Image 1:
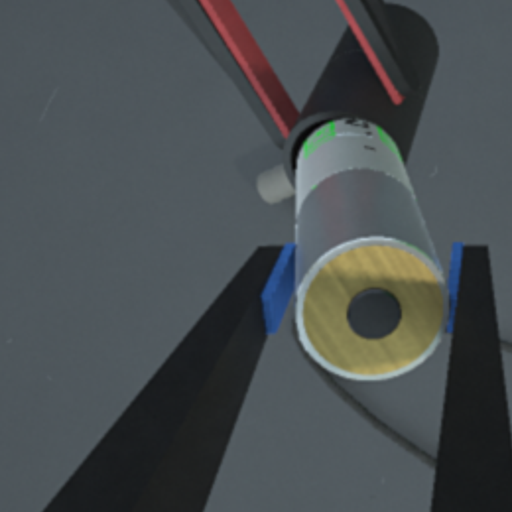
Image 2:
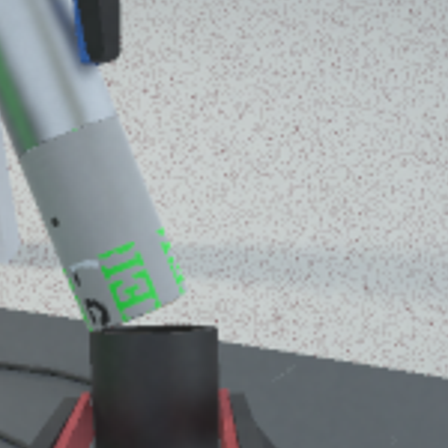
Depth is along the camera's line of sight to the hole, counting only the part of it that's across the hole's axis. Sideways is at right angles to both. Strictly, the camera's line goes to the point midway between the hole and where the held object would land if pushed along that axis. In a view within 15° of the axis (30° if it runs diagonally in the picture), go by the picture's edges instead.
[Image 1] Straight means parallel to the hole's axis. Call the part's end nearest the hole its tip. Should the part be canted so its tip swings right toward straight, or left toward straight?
Right

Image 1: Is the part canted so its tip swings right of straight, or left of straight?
Left

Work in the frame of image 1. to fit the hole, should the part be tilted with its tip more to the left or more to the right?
right

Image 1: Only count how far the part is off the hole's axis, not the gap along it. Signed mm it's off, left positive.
-1.6 mm

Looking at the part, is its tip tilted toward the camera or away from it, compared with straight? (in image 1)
away

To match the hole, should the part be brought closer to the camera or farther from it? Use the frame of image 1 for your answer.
Farther

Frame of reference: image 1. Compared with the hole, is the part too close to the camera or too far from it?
Too close
